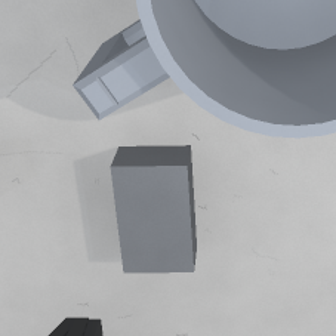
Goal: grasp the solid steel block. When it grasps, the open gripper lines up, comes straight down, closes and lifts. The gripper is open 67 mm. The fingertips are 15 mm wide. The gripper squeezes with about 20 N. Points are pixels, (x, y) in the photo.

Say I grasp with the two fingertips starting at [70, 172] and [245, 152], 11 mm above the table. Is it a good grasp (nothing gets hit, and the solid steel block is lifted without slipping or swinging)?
Yes.
